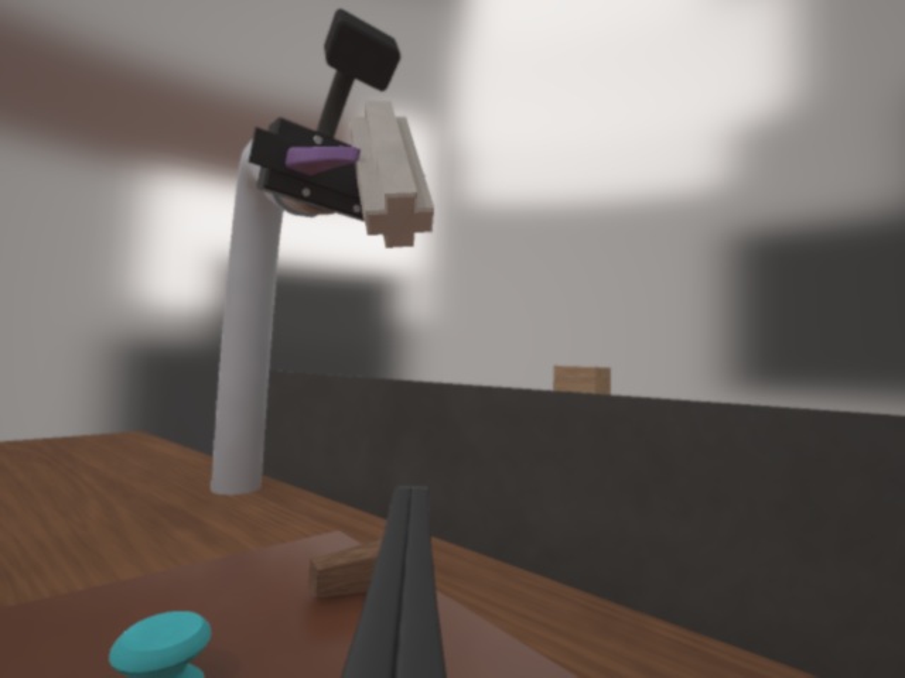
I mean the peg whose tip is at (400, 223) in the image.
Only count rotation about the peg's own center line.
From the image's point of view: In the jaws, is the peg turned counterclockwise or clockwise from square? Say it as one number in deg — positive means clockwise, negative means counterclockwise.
-25
